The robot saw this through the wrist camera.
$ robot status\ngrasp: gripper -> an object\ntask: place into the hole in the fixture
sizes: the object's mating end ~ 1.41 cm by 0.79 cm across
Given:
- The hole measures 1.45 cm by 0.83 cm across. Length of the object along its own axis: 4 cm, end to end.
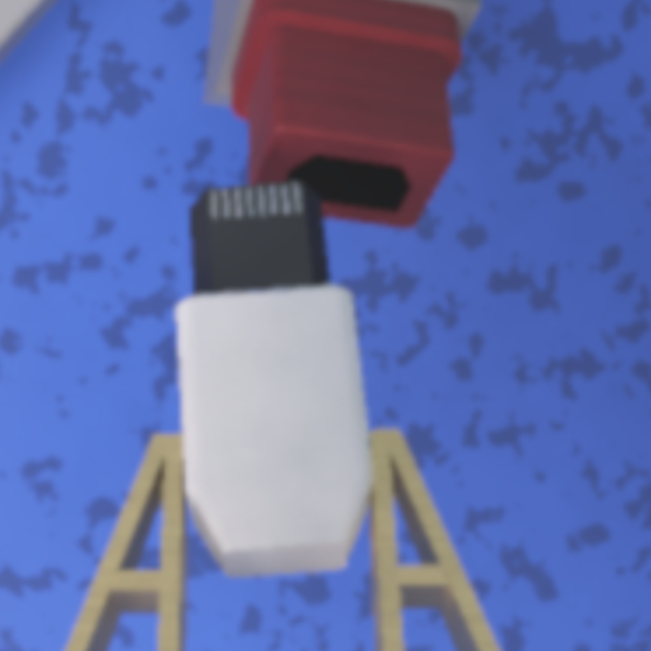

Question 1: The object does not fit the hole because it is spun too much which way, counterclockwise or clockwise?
counterclockwise

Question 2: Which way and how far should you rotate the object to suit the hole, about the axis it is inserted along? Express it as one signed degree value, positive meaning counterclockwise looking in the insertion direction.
-14°

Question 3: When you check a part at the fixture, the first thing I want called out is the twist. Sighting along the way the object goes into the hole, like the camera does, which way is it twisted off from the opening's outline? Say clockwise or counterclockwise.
counterclockwise

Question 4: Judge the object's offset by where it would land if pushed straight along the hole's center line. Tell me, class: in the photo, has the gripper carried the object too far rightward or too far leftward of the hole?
It has carried it too far leftward.

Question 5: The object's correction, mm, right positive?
10 mm

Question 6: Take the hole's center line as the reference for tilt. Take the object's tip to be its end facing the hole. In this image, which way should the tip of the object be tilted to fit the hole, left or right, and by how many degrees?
Right, 4 degrees

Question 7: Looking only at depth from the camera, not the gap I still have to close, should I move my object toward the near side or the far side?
Toward the far side.
